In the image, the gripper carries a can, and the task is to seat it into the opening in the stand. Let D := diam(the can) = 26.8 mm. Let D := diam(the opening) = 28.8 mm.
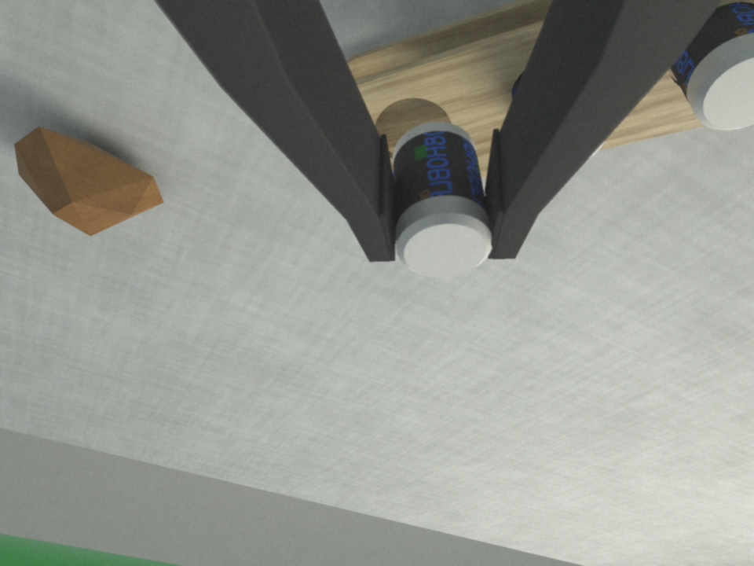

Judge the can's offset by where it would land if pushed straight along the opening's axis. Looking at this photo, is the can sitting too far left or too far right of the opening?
It's sitting too far right.

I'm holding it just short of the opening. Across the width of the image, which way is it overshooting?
To the right.

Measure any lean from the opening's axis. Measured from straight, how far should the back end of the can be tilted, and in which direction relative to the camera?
2°, toward the camera

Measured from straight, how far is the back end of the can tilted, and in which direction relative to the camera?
2°, away from the camera

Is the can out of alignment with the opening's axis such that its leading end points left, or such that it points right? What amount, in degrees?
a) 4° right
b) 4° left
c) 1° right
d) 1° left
b

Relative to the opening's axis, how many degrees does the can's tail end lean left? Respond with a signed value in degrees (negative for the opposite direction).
-4

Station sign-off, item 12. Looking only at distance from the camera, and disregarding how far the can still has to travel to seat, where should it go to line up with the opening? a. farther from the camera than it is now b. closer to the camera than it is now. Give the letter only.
a

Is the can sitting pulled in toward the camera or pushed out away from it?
Pulled in toward the camera, 9 mm.

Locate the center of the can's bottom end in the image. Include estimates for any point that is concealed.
[433, 152]

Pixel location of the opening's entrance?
[413, 132]

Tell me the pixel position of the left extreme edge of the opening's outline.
[374, 133]

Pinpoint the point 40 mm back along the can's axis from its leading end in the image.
[444, 244]

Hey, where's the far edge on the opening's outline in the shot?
[413, 164]

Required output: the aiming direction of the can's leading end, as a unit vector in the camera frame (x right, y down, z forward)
[-0.01, -0.79, 0.61]

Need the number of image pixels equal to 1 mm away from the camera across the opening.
2.3

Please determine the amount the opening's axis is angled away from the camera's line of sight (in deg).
35°

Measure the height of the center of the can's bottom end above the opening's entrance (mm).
24 mm

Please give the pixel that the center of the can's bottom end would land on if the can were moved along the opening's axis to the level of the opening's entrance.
[433, 110]
